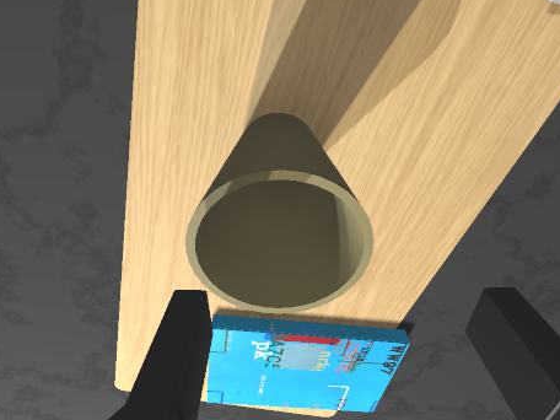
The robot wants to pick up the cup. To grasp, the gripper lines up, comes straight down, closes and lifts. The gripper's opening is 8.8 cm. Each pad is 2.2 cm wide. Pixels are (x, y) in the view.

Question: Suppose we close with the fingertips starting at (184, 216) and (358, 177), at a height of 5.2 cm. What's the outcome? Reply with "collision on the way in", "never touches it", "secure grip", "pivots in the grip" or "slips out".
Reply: secure grip
